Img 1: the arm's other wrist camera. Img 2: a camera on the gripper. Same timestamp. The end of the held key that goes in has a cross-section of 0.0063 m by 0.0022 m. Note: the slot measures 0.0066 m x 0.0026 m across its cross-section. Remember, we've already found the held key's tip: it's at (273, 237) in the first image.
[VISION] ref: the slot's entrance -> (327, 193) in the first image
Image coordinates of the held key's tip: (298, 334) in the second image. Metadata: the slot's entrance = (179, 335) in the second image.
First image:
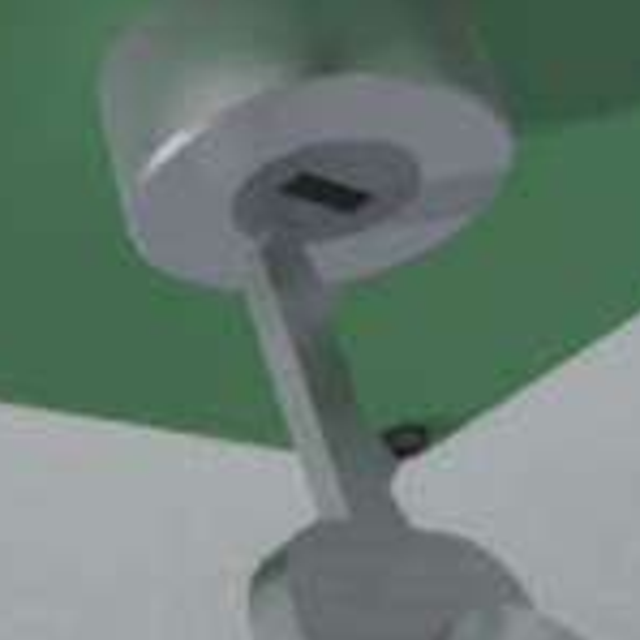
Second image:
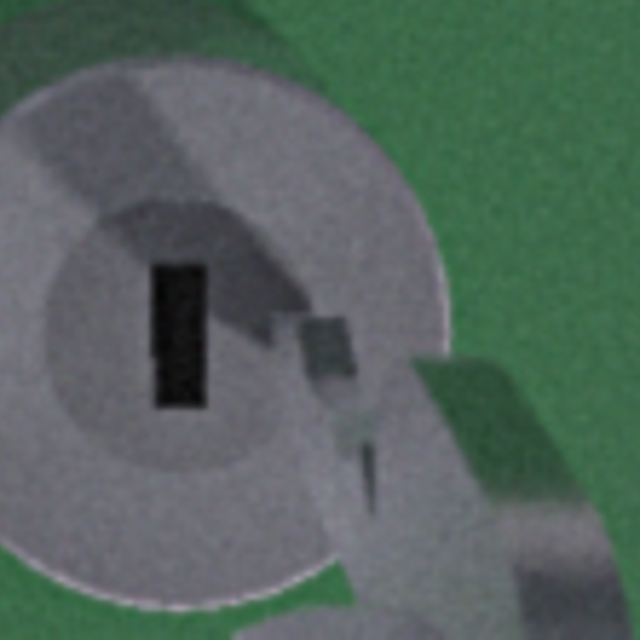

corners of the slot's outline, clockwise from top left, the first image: (275, 191), (303, 170), (377, 195), (350, 214)
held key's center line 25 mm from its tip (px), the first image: (388, 569)
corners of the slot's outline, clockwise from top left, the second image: (150, 260), (207, 260), (208, 409), (151, 409)
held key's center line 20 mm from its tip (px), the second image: (402, 555)
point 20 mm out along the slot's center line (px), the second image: (305, 556)
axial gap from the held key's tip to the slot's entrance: 0.2 mm
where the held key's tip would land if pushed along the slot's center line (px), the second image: (296, 332)
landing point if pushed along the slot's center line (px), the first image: (272, 234)

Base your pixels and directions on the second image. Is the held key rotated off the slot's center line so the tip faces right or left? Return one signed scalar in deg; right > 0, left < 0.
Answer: 5

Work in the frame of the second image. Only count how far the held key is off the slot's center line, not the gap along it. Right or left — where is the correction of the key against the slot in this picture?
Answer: Left
